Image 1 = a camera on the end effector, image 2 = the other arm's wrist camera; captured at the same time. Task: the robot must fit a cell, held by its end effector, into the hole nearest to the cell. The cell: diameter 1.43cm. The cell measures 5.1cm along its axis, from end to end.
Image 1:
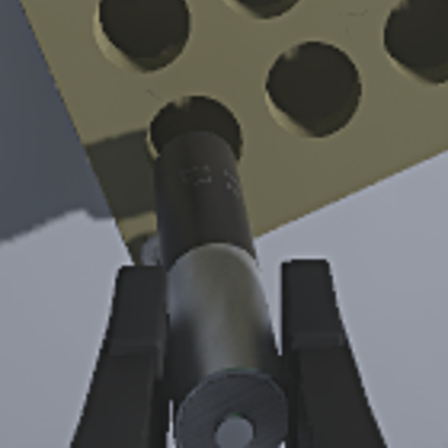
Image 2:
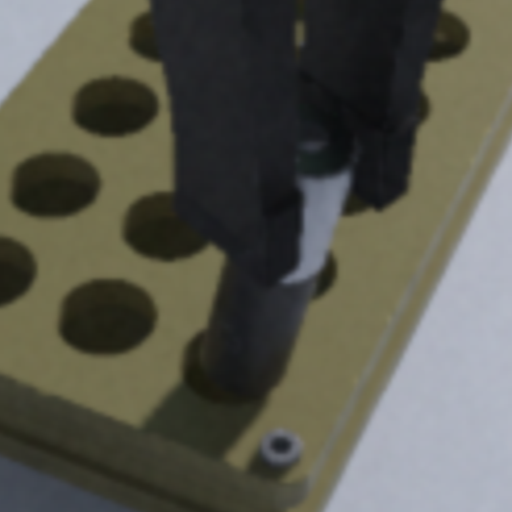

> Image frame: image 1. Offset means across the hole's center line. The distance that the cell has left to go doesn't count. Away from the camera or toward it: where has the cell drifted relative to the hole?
Away from it
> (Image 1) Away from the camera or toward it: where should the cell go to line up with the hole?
Toward it
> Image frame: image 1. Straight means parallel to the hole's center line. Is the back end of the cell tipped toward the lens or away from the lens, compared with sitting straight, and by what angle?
Away from the lens, 6°
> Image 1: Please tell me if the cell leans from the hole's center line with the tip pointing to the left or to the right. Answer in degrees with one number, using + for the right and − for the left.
-7
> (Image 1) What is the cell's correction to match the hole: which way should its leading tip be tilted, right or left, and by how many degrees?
Right, 7 degrees
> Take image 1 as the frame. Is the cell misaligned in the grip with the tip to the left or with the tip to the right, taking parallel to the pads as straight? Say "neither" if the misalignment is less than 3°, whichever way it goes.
Left
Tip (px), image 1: x=194, y=169
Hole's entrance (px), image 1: x=194, y=143
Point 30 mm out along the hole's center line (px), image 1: x=189, y=243
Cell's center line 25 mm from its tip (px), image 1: x=210, y=274
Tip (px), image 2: x=243, y=360
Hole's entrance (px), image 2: x=231, y=363
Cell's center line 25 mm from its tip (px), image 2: x=273, y=258
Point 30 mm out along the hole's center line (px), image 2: x=233, y=237
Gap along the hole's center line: 3.3 mm
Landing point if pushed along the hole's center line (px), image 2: x=243, y=373
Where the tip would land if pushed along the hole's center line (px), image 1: x=195, y=159
